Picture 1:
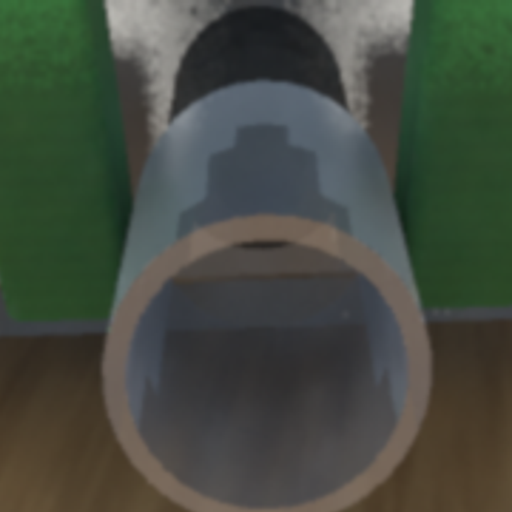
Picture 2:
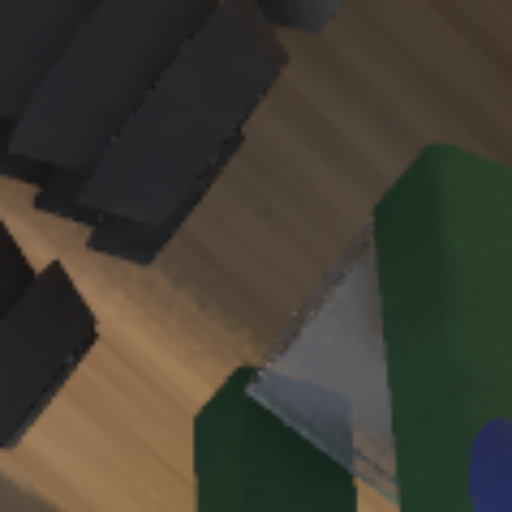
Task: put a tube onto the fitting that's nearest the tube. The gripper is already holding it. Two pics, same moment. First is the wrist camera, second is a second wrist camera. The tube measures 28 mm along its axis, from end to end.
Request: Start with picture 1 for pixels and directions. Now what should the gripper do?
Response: It's lined up and straight, so guide it straight on.
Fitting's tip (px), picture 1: (261, 170)
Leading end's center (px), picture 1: (263, 221)
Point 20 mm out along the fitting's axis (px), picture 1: (265, 257)
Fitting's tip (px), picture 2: (196, 203)
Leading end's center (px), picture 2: (318, 293)
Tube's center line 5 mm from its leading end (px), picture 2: (369, 332)
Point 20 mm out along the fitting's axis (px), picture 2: (400, 357)
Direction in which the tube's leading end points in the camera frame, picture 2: [-0.79, -0.61, -0.05]
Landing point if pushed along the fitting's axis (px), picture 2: (197, 202)
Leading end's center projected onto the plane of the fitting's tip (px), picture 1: (261, 172)
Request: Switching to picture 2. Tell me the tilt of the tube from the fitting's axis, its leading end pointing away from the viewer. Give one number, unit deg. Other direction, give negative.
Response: 0
